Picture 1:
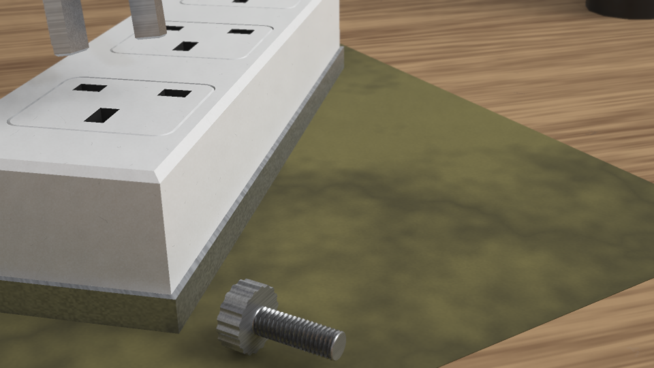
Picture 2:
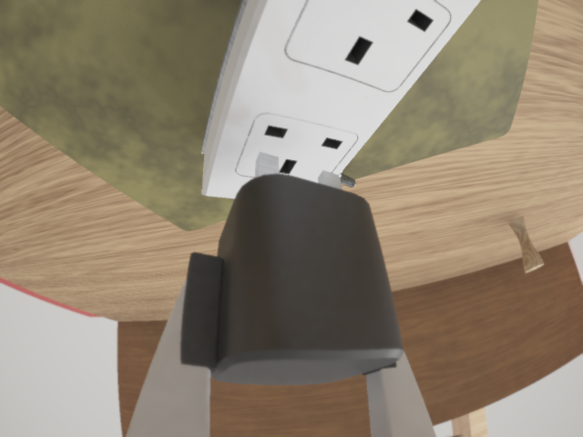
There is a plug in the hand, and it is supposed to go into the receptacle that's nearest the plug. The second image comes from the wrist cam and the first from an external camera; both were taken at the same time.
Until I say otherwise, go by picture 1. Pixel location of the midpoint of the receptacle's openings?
[115, 103]
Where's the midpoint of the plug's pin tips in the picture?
[89, 47]
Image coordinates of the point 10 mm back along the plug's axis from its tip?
[81, 3]
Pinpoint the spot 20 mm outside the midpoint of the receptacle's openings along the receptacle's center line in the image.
[105, 19]
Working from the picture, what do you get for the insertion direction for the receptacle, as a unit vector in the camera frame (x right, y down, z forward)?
[0.01, 0.90, 0.43]
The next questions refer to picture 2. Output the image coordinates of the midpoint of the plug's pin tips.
[287, 185]
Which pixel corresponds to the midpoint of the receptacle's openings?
[295, 154]
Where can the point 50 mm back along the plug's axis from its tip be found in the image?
[295, 328]
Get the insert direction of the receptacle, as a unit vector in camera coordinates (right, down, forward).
[-0.12, -0.87, 0.47]
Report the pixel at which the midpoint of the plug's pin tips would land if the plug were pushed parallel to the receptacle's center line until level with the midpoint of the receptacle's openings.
[283, 156]
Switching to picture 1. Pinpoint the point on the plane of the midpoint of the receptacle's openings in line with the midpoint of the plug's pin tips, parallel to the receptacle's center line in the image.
[96, 105]
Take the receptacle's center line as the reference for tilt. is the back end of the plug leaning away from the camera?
yes
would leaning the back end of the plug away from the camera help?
no
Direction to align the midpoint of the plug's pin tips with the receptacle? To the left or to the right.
Right
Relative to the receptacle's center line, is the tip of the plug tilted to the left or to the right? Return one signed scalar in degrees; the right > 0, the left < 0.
+3
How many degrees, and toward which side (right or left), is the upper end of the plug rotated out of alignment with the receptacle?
3° to the left
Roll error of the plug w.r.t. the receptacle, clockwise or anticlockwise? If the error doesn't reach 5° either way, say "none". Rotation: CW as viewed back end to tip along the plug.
none
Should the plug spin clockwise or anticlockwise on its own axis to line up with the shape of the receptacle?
Anticlockwise
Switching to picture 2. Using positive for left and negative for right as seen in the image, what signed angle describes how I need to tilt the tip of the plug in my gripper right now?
3°
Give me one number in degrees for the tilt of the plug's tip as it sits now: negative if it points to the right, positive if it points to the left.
-3°
